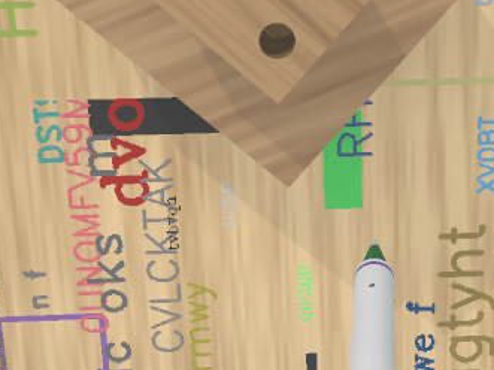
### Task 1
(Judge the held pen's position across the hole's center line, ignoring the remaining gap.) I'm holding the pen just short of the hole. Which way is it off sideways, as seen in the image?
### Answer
Right.
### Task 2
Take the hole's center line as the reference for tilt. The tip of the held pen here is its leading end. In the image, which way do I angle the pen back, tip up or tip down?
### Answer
Tip down
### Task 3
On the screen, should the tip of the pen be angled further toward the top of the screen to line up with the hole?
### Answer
No
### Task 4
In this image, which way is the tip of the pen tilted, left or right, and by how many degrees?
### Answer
Right, 5 degrees
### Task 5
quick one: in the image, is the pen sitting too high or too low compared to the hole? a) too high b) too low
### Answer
b
